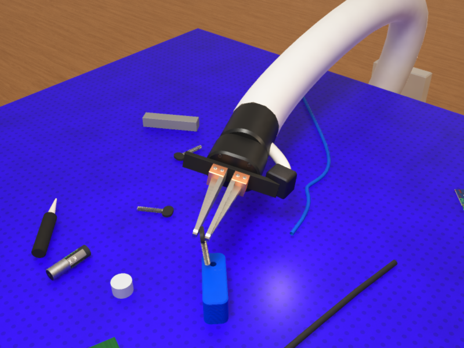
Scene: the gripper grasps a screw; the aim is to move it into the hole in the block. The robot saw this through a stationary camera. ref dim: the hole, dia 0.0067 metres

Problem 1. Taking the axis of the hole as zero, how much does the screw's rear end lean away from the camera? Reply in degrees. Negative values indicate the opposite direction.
+2
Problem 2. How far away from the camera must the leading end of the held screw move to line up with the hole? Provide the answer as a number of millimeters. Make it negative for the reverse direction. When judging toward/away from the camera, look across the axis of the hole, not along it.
+4
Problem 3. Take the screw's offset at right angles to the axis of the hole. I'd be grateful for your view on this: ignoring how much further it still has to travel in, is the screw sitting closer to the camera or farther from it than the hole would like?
closer
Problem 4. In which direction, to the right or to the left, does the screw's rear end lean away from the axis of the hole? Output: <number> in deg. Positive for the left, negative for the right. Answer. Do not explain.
+6
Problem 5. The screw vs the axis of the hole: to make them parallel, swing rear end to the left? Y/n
No
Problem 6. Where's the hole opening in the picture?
(213, 263)
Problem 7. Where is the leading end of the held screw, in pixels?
(207, 263)
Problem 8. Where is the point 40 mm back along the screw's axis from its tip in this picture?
(202, 233)
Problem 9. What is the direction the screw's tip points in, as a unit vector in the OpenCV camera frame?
[0.11, 0.82, 0.56]
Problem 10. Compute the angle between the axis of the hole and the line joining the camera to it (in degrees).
45°
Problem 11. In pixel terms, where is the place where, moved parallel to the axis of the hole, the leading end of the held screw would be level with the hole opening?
(207, 266)
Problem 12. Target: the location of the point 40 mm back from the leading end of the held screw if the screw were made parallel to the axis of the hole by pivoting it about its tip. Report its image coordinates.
(206, 234)
